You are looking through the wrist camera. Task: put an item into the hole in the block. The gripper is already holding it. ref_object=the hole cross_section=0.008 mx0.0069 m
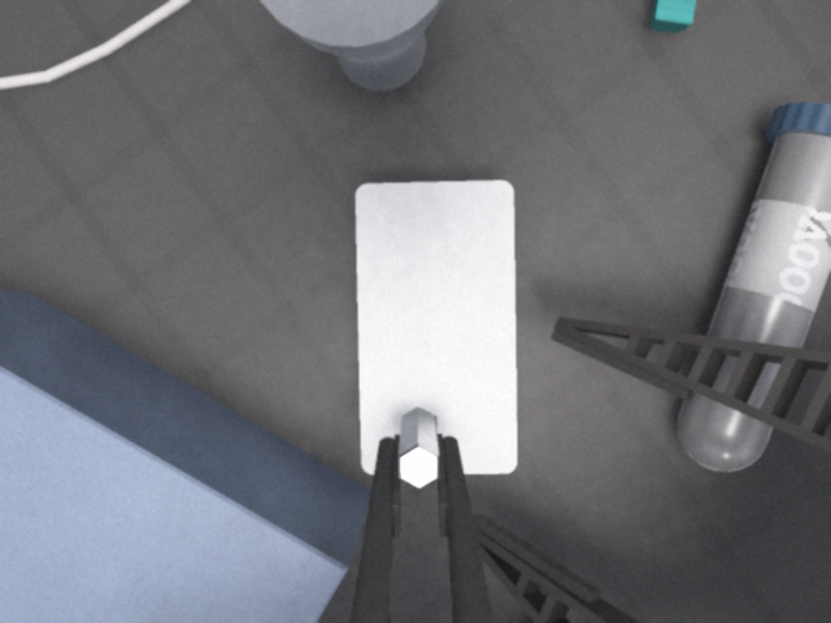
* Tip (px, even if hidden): [418, 424]
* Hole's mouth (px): [420, 426]
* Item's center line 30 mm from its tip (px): [418, 460]
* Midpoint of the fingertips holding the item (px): [418, 448]
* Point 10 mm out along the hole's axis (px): [419, 435]
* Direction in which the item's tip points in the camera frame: [0.00, -0.07, 1.00]
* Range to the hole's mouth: 16.6 cm
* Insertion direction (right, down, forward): [0.04, -0.05, 1.00]
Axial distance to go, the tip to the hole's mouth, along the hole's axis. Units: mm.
Unclear when looking along the axis: probably 0 to 5 mm. A look from the side would settle it.
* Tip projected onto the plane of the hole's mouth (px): [418, 423]
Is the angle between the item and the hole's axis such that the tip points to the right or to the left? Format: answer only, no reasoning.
Left
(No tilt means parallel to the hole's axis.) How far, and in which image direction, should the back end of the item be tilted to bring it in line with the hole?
2° to the left
